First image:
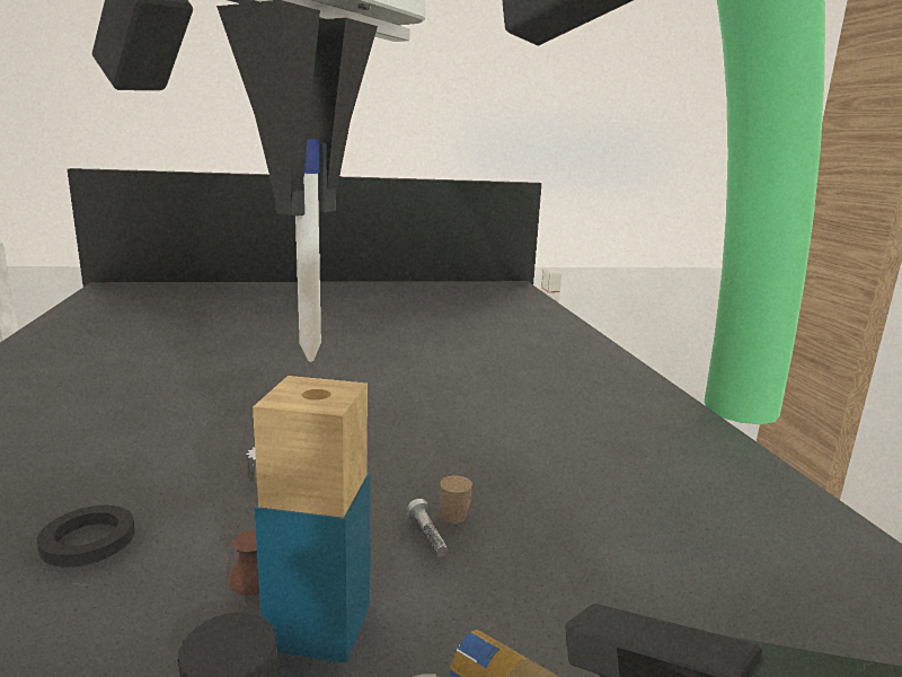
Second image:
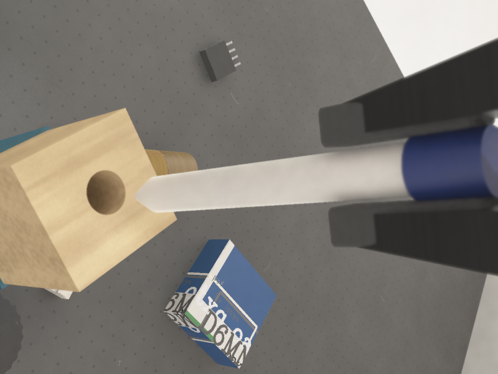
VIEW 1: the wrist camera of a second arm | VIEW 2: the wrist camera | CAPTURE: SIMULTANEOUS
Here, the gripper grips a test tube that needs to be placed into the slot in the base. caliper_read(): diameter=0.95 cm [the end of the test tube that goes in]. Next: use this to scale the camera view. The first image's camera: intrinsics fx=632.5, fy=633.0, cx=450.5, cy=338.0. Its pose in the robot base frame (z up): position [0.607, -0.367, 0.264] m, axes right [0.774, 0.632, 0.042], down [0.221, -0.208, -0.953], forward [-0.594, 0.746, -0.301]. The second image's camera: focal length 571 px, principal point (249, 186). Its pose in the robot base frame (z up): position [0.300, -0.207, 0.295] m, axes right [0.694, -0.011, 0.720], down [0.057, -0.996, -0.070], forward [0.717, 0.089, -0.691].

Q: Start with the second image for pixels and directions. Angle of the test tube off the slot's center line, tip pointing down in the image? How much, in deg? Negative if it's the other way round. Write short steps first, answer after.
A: Tip at (138, 196)
50 mm back along its center line: (276, 182)
If it were straight, that would be at (276, 182)
The difference has a component of 0.0 px up in the image
At about 4.73 px/mm, that's 0.0 / 4.73 = 0.0 mm
Its rear end leans asin(0.0 / 50) = 0° that way
So: 0
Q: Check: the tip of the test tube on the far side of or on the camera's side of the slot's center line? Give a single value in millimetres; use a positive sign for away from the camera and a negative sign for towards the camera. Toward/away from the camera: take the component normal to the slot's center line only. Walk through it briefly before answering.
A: The second image: tip at (138, 196), slot at (106, 192)
The first image: tip at (310, 360), slot at (316, 394)
Let g be the gap along the axis, d the offset away from the second image's camera, and s the offset downward in the second image
s ≈ 2.0 mm
In the second image it looks 8.3 mm out along the axis: 0.53 g + 0.85 d - 0.01 s = 8.3
In the first image it looks 15.3 mm out along the axis: 0.92 g - 0.26 d - 0.28 s = 15.3
Solving: g = 17.0 mm, d = -0.8 mm
So: -0.8
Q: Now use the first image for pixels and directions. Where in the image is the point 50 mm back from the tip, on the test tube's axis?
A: (307, 250)
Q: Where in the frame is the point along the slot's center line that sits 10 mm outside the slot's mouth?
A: (315, 374)
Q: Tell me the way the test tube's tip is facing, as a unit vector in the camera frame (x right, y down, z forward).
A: [-0.04, 0.95, 0.30]
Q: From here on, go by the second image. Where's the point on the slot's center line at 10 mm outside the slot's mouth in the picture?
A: (126, 190)
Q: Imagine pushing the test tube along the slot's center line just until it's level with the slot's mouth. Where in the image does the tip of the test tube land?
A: (104, 199)
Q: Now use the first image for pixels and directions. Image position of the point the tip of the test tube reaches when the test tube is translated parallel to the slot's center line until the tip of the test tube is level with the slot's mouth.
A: (311, 395)
